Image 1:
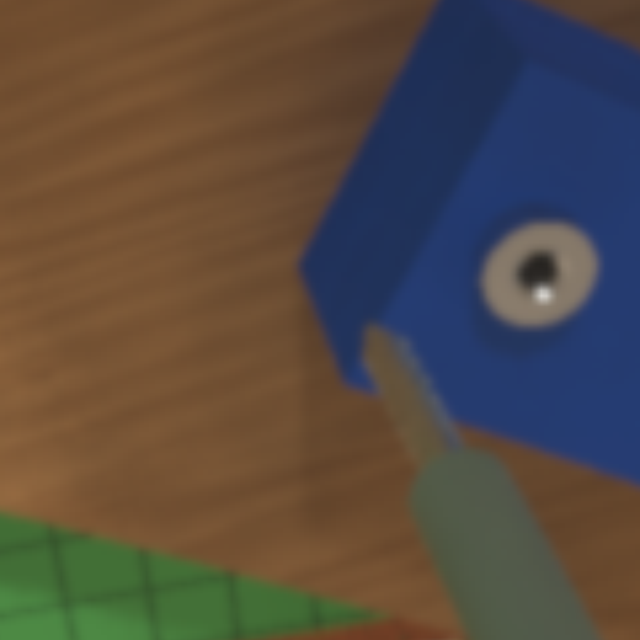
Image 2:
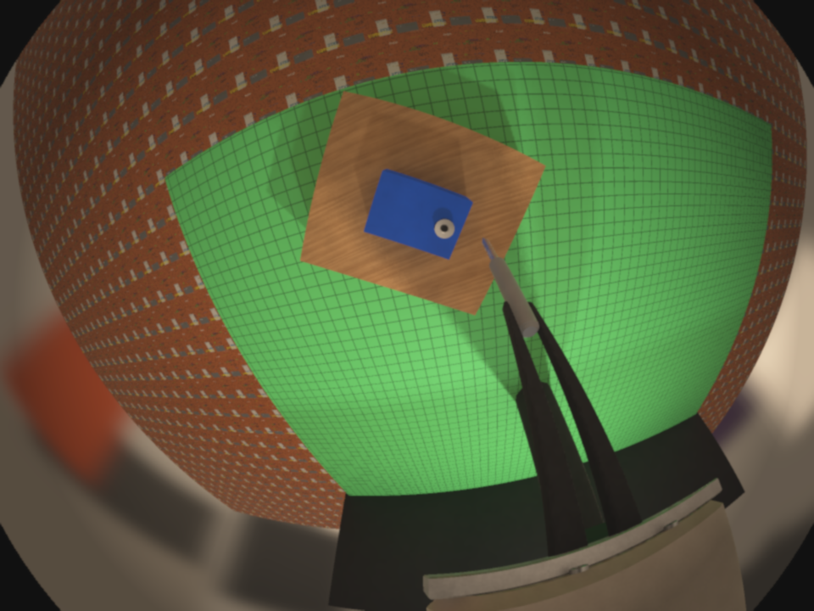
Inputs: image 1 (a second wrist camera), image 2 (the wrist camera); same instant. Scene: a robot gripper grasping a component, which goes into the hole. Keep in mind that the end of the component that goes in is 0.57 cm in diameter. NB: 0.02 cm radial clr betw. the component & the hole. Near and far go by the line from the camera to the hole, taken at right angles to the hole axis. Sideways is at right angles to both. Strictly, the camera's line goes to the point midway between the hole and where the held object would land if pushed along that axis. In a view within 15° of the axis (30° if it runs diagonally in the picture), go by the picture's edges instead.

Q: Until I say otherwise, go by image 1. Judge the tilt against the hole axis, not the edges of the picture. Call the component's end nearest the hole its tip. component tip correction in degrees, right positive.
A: 3
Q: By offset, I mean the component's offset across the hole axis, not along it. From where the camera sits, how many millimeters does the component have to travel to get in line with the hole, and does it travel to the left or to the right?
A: 22.4 mm, to the right
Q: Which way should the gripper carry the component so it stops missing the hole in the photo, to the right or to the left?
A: It should carry it to the right.
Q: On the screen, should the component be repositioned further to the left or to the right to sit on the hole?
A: It should be repositioned further to the right.
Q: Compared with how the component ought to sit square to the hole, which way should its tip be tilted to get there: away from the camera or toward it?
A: Toward it
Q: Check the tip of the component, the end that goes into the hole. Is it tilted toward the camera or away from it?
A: Away from it
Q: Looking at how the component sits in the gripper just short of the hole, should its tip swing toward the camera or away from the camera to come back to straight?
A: Its tip should swing 8° toward the camera.
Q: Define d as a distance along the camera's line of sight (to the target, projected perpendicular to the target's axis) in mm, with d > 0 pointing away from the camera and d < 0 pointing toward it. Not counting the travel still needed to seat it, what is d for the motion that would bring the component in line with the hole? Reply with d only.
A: 16.7
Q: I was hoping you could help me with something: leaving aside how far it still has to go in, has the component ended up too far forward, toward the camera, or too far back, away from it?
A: forward
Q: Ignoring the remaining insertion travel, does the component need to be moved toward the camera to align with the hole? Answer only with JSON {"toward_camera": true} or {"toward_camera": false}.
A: {"toward_camera": false}
